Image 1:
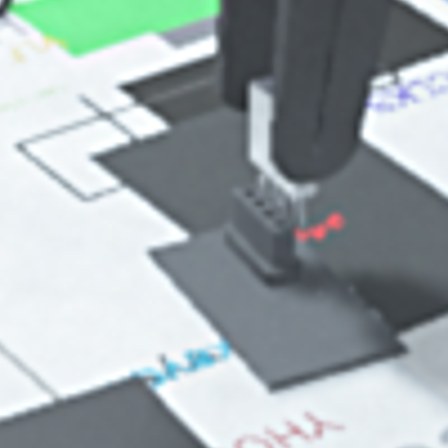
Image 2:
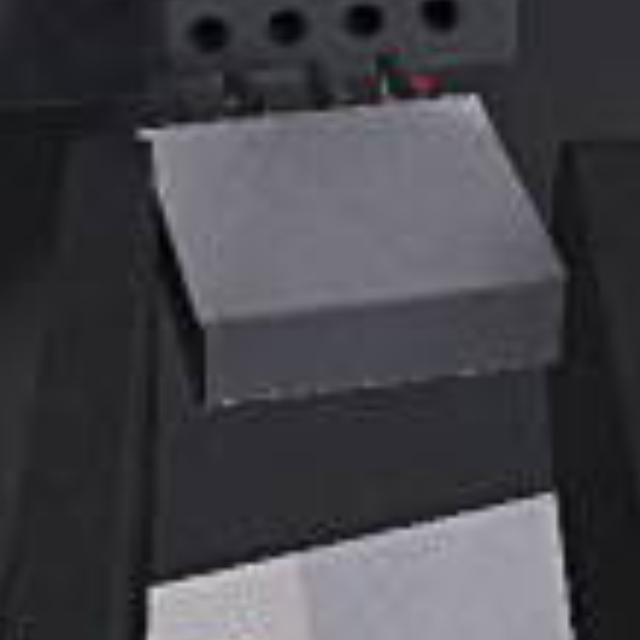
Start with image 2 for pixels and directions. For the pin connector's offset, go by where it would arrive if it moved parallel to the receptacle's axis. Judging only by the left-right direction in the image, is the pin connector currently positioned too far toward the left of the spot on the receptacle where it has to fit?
Yes

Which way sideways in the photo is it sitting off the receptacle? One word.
left

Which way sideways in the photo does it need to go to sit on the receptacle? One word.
right

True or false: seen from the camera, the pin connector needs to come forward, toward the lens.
True

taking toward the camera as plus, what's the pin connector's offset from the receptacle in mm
-1.9 mm
